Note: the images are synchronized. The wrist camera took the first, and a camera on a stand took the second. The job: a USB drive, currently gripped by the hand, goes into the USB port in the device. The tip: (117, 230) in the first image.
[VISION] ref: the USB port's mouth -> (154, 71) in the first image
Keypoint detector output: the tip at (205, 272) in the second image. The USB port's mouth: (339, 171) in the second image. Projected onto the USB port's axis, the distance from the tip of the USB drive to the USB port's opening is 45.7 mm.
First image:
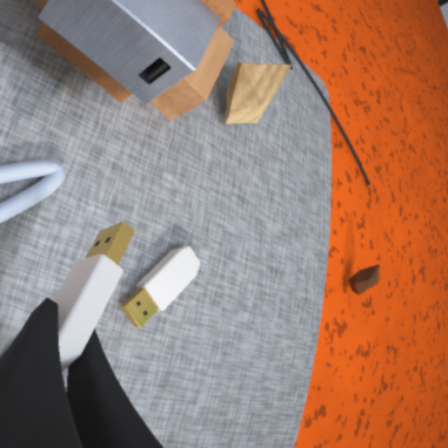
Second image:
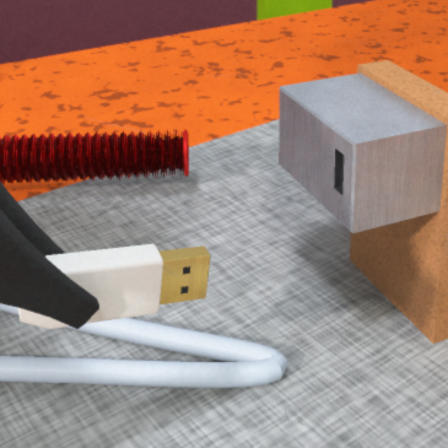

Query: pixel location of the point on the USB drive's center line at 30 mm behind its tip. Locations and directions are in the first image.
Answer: (67, 323)
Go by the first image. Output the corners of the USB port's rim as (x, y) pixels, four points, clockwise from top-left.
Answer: (137, 75), (159, 56), (172, 67), (149, 85)
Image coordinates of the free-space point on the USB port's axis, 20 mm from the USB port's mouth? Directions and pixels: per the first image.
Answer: (127, 115)
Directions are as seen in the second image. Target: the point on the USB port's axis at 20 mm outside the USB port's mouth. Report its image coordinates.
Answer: (273, 186)
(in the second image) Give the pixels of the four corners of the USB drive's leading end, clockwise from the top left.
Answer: (204, 245), (211, 255), (206, 298), (200, 288)
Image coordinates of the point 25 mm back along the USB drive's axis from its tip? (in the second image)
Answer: (100, 285)
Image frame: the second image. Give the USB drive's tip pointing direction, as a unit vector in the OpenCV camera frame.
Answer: [0.91, -0.02, 0.42]
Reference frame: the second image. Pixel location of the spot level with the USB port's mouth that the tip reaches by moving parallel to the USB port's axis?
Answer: (369, 229)
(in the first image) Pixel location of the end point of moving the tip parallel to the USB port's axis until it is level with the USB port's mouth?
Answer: (176, 116)
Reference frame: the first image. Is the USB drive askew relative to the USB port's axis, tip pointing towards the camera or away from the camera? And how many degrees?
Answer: Away, 7 deg
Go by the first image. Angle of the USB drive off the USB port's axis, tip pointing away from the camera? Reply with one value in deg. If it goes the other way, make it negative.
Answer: 7
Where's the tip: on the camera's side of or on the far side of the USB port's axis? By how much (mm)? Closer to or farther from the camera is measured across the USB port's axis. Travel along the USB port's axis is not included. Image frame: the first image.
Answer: Far side, 14.0 mm
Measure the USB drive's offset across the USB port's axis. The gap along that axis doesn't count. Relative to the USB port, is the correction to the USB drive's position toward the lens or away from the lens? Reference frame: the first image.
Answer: Toward the lens
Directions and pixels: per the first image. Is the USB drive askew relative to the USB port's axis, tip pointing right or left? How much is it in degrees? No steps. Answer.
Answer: 0 deg
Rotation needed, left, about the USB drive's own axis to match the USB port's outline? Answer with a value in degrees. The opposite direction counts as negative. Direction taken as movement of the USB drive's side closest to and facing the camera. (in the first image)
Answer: 1
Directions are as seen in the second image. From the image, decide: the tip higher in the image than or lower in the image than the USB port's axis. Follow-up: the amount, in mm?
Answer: Lower, 16.7 mm
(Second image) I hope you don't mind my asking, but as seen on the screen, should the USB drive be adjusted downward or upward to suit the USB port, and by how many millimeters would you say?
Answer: Upward, 16.7 mm
